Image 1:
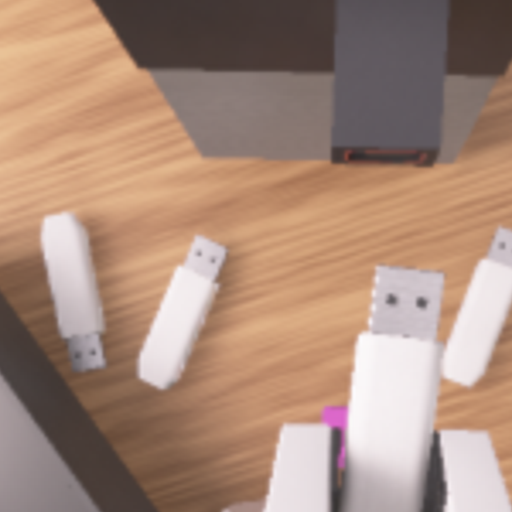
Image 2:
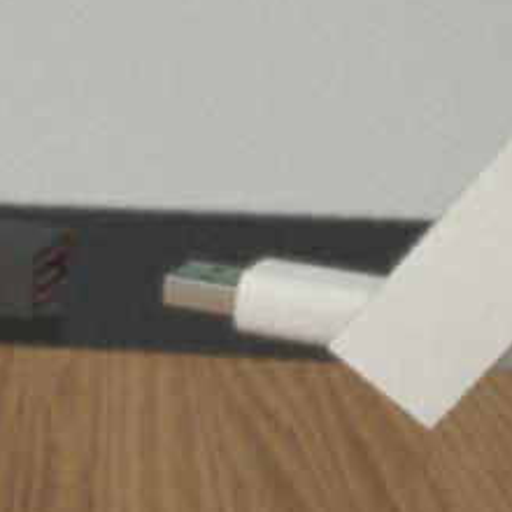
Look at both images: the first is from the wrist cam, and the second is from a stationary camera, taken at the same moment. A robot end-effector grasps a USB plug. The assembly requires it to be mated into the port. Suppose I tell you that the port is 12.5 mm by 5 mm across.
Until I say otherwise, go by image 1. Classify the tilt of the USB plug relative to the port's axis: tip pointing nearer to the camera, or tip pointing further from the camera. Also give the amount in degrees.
Nearer, 1 degree
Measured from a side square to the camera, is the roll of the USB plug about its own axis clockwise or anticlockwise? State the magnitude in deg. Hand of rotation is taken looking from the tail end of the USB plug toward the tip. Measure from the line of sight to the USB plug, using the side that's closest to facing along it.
Clockwise, 5 degrees
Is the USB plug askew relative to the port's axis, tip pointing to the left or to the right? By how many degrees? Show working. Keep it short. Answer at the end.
Tip at [410, 269]
30 mm back along its center line: [388, 437]
If it were straight, that would be at [401, 438]
The difference has a component of 12.9 px to the left
At about 5.52 px/mm, that's 12.9 / 5.52 = 2.3 mm
Its tail end leans asin(2.3 / 30) = 4° that way, so its tip points to the right
So: Right, 4 degrees
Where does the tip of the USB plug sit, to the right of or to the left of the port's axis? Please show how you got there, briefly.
Tip at [410, 269], port at [384, 157]
Gap along the axis ≈ 18.9 mm
Pushed straight in, it lands at [415, 158]
Its miss has a component of 31.6 px to the right
Scale that way ≈ 5.78 px/mm
Offset = 31.6 / 5.78 = 5.5 mm
So: Right
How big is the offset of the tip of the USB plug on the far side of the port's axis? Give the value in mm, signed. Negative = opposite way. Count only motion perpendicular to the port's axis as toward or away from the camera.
+0.6
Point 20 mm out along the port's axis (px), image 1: [378, 274]
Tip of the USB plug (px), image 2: [176, 281]
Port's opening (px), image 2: [52, 272]
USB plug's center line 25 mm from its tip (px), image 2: [333, 308]
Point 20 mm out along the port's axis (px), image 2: [173, 289]
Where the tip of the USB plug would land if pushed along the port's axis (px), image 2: [63, 266]
